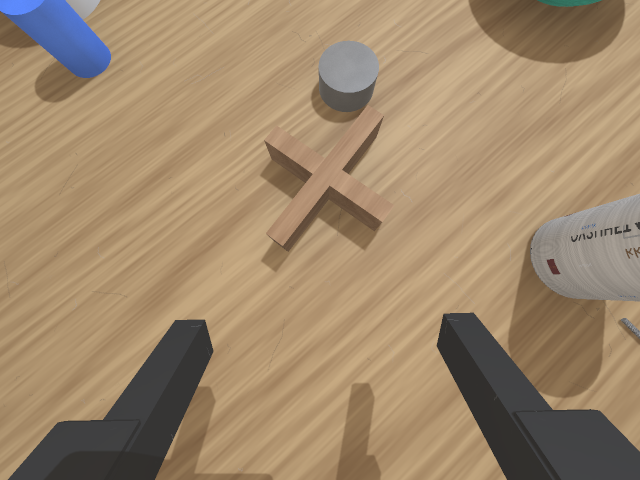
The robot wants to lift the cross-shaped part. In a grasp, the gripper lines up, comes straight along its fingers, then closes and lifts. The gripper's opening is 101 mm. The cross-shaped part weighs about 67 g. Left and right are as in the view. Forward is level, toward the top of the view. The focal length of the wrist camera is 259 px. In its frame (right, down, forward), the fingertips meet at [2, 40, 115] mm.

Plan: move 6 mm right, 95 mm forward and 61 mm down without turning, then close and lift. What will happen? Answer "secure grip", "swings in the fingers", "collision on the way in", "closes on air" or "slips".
slips

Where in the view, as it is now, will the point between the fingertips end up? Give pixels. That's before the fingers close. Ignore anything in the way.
[331, 183]

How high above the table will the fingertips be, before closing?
34 mm

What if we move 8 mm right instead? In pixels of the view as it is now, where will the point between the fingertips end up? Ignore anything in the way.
[342, 331]

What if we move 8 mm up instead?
[324, 333]

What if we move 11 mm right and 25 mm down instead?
[343, 322]

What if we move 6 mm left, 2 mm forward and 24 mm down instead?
[312, 319]
